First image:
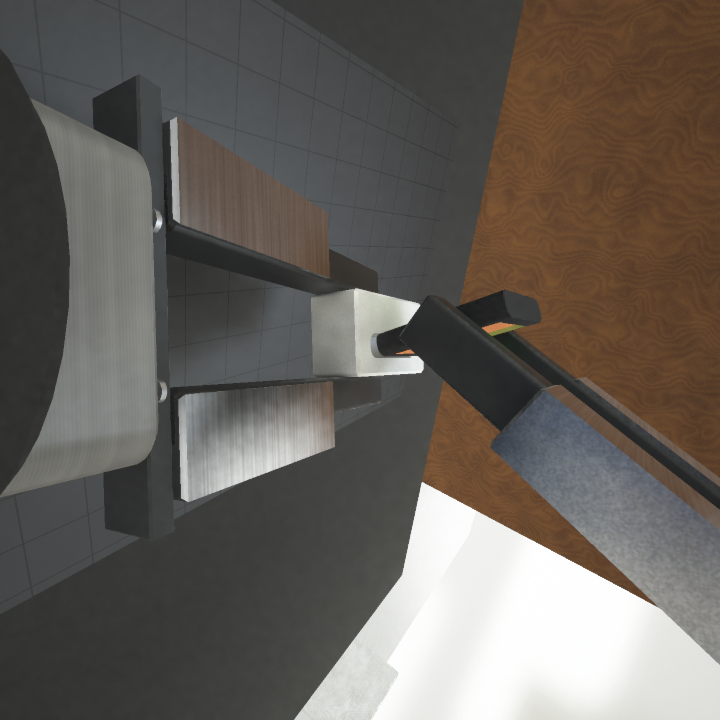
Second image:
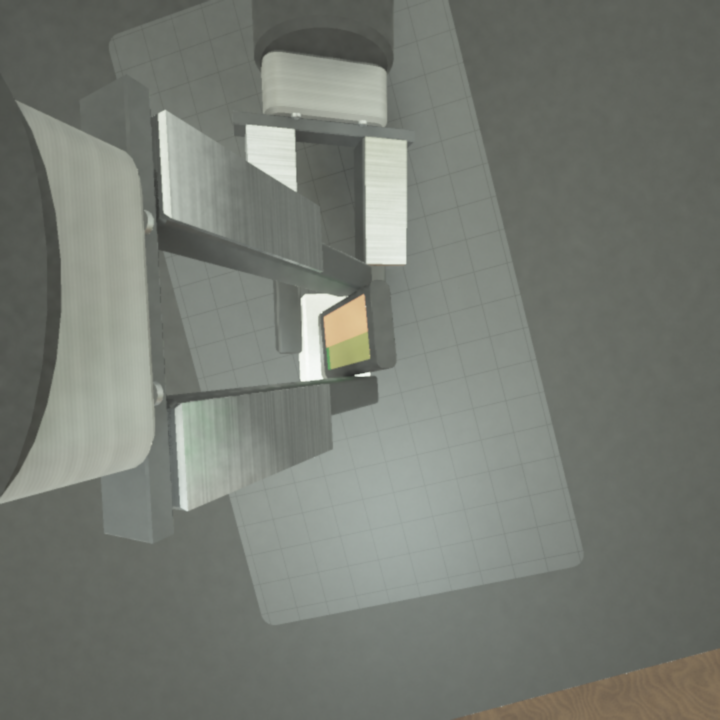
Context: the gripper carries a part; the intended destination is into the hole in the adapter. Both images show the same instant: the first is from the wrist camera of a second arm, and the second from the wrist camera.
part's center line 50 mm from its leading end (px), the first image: (517, 309)
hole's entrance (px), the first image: (393, 346)

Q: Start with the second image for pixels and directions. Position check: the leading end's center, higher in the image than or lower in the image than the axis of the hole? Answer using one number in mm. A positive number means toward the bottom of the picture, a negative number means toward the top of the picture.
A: -0.3
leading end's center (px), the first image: (402, 345)
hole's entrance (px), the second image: (329, 345)
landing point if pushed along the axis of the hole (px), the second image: (329, 345)
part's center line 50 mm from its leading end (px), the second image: (380, 324)
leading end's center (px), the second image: (330, 344)
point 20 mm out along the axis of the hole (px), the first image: (436, 343)

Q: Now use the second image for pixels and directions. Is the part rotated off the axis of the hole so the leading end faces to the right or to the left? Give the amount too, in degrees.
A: left, 11°

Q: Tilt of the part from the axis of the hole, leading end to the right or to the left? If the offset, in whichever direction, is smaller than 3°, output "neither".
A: left
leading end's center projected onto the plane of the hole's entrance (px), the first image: (393, 346)

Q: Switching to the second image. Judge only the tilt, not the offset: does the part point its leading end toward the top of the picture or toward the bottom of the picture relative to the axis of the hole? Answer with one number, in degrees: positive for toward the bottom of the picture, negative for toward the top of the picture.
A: 6
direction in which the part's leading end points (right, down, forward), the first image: [-0.74, 0.22, 0.64]
